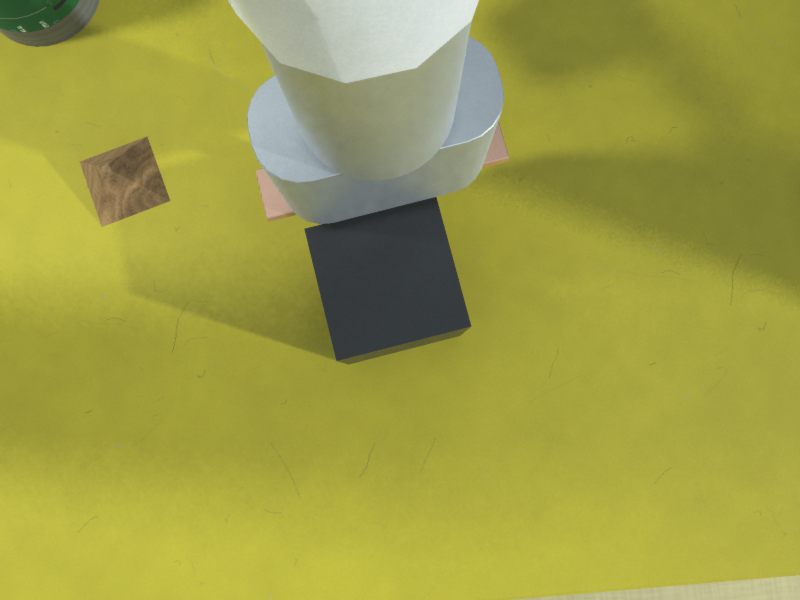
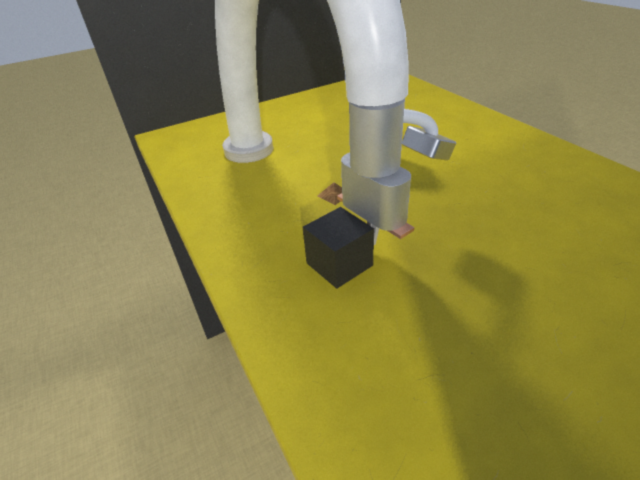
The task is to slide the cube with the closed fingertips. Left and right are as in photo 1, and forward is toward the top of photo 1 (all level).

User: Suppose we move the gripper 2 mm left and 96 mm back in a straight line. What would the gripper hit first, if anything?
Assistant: The cube
